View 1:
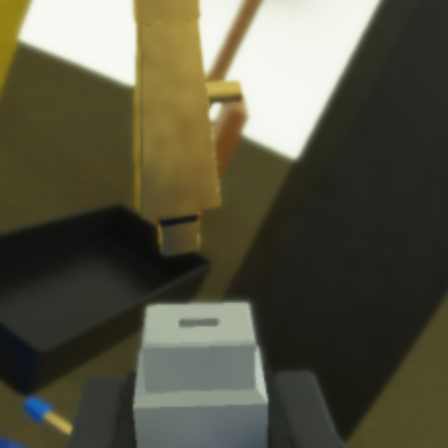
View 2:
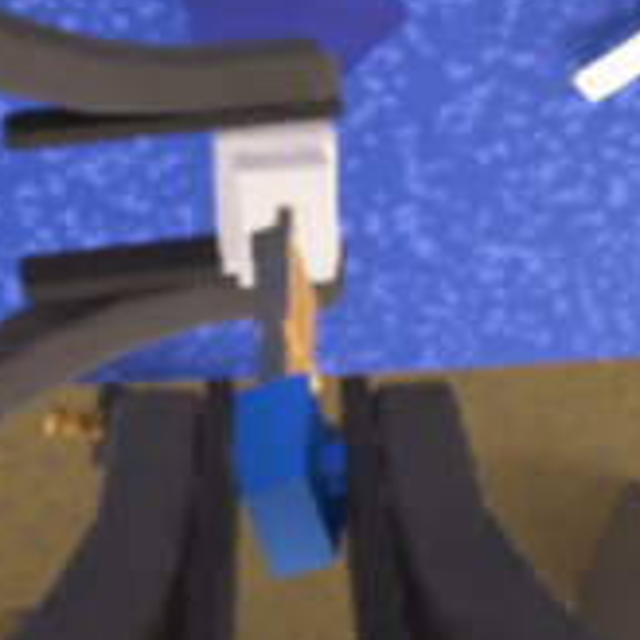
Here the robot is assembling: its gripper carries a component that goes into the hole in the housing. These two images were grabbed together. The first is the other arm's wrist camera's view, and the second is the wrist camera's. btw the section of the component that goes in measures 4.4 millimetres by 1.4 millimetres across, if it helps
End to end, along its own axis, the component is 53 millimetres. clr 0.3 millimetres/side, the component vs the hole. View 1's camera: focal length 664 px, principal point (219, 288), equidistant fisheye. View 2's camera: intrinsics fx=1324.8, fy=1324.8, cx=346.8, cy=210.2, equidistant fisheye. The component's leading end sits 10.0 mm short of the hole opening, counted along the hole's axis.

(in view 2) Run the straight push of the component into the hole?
No. Swing the component's rear end 5° to the right and 2° further from the camera, pivoting on its tip. Turn it 16° clockwise, as seen from its rear end. Move the component 0.9 mm to the right and 2.0 mm further from the camera. Then slide it straight in.
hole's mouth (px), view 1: (198, 321)
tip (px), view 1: (180, 250)
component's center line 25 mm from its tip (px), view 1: (167, 30)
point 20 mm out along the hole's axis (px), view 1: (193, 162)
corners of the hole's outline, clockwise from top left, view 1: (177, 318), (218, 317), (218, 325), (177, 326)
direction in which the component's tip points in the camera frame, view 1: [0.03, 0.85, 0.52]
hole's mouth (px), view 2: (285, 226)
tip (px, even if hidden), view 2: (281, 245)
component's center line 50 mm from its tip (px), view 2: (288, 509)
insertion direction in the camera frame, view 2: [-0.14, -0.34, 0.93]
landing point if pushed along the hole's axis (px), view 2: (272, 212)
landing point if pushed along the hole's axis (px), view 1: (183, 327)
